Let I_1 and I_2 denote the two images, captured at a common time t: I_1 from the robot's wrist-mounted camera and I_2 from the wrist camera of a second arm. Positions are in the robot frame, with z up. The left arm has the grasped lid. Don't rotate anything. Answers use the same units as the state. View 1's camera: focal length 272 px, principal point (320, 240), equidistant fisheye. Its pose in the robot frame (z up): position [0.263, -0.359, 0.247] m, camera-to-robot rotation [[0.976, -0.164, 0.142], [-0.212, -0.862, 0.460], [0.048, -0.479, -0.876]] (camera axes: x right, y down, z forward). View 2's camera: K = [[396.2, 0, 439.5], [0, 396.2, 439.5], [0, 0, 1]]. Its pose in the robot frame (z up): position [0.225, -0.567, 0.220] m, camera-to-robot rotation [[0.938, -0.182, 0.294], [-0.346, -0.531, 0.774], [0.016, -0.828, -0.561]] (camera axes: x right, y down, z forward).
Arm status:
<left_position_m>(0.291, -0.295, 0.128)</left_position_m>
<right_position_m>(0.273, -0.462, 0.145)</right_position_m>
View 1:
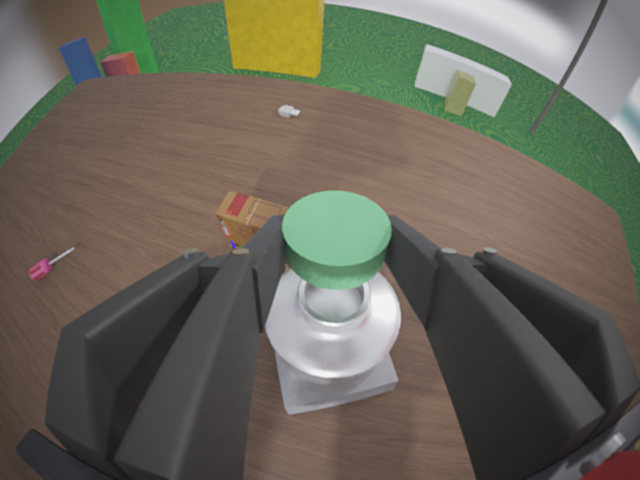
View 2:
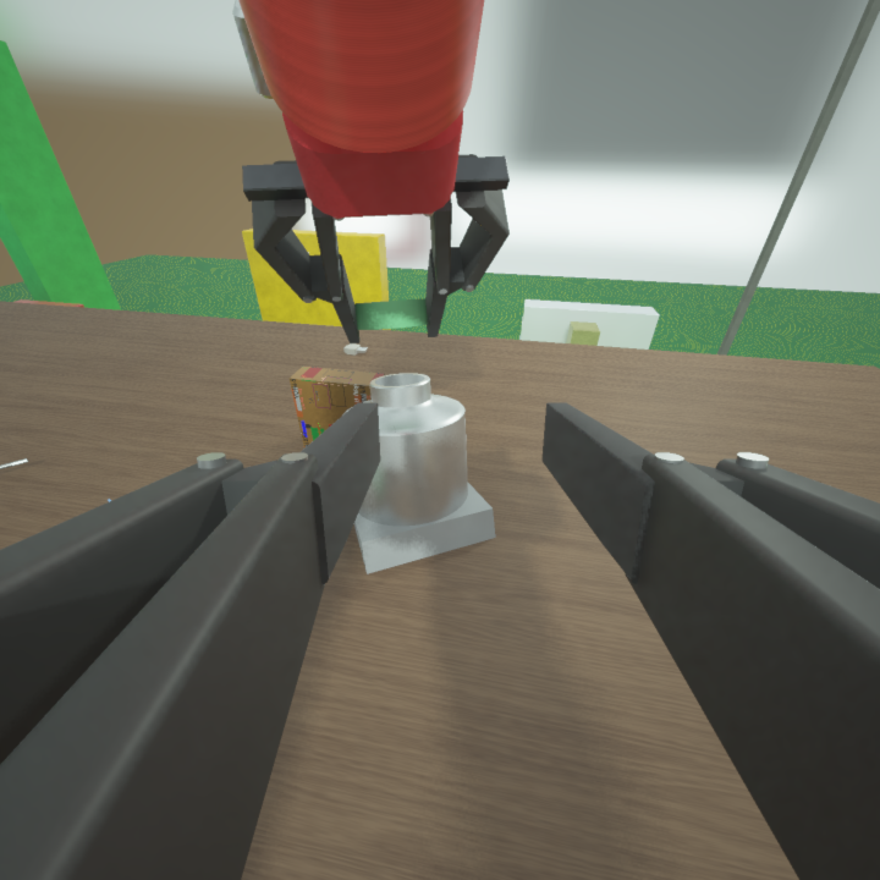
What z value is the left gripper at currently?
0.128 m
